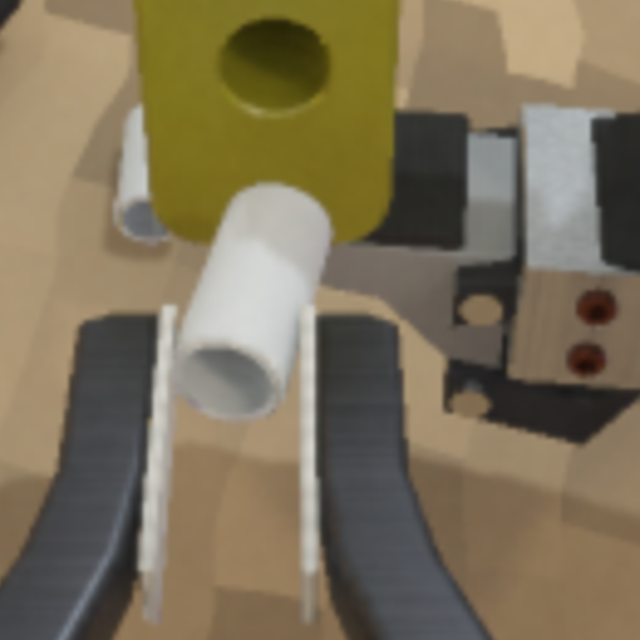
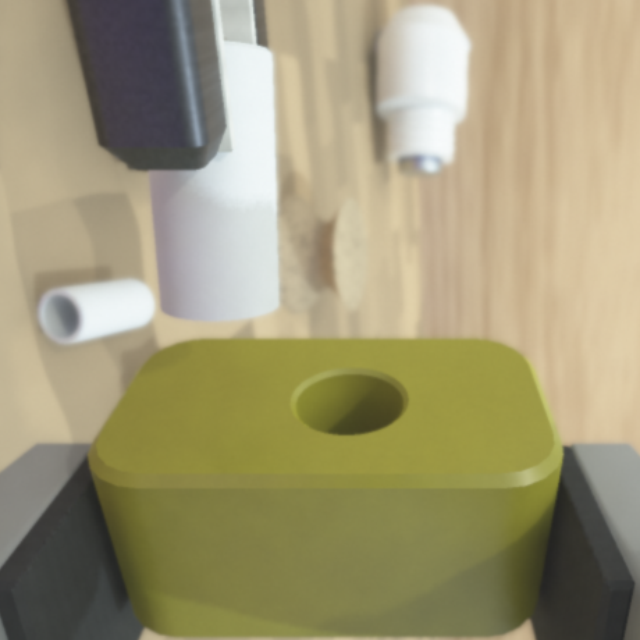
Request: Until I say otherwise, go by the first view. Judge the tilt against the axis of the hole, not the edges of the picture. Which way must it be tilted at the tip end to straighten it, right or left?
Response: left
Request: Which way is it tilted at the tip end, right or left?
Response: right
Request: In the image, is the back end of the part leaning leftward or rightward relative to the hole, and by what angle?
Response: Leftward, 12°
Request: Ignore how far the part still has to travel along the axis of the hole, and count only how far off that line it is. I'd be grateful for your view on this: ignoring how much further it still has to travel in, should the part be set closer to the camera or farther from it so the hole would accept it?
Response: closer
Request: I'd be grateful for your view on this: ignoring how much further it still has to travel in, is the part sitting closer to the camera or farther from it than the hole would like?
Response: farther
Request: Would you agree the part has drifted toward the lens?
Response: No
